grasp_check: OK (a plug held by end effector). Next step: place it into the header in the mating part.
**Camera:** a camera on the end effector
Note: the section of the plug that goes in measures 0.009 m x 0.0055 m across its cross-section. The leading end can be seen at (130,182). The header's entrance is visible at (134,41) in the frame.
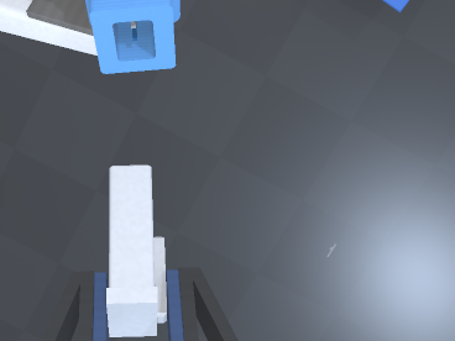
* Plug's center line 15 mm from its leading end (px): (132,283)
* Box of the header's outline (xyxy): [111, 19, 156, 61]
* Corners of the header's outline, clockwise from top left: (111,23), (152,19), (156,58), (118,61)
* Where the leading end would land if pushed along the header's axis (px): (123,44)
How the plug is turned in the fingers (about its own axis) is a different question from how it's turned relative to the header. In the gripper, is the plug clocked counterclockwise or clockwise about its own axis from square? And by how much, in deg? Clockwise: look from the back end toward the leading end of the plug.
0°
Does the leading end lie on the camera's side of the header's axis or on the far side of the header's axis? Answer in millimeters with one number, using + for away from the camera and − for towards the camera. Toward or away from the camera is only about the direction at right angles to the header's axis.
1
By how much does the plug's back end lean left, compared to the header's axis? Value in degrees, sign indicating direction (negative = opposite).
2
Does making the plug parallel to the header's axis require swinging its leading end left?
Yes
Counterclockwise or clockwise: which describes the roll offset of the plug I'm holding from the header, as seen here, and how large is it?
Clockwise, 4°.
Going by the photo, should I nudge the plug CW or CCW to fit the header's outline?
Nudge it 4° CCW.
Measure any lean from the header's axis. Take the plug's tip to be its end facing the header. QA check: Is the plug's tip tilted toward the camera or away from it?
The tip is tilted 4° away from the camera.
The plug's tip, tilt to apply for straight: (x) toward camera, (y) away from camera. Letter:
x
